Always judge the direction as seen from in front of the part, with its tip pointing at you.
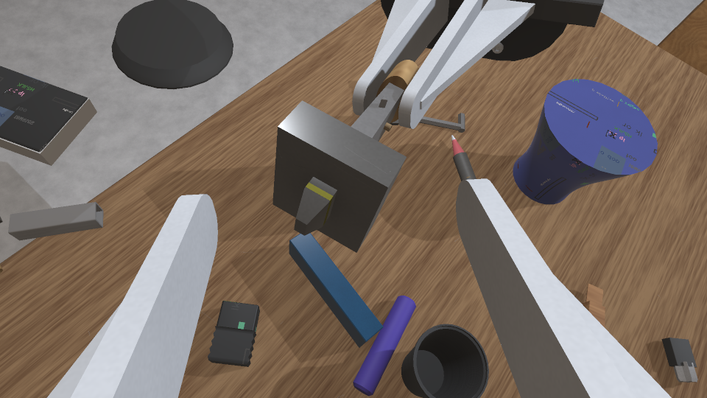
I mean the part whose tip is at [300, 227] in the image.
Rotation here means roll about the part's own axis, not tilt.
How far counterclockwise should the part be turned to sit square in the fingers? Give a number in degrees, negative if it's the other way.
18
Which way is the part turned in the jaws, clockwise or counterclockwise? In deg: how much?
Clockwise, 18°
